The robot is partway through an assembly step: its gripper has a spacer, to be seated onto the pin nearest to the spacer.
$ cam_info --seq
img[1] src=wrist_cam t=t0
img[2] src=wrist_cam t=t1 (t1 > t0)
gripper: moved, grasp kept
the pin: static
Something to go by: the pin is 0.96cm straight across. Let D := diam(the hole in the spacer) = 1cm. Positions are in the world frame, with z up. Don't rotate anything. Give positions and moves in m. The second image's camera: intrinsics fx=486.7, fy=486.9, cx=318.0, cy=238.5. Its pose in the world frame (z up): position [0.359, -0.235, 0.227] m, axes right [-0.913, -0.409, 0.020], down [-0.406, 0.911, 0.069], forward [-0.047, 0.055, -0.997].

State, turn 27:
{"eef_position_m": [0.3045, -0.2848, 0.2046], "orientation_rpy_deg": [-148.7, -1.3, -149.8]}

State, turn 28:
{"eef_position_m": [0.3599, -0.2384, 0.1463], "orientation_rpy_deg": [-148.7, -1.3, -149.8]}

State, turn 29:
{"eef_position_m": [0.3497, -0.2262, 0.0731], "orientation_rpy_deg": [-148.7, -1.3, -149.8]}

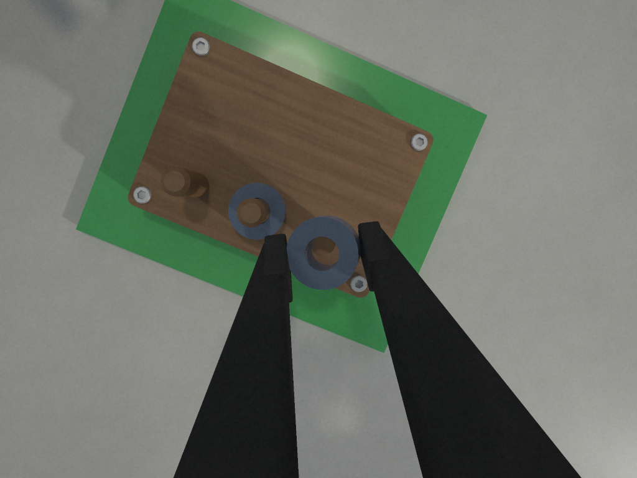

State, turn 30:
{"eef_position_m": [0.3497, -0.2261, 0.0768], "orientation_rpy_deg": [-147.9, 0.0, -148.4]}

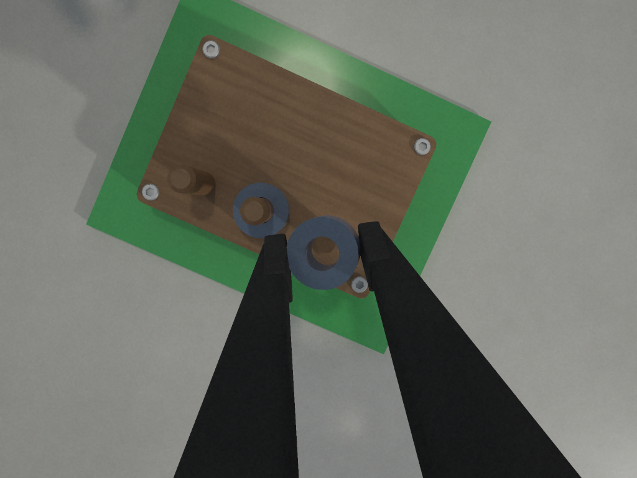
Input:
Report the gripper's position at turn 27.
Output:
[0.3045, -0.2848, 0.2046]
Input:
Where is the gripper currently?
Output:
[0.3497, -0.2261, 0.0768]
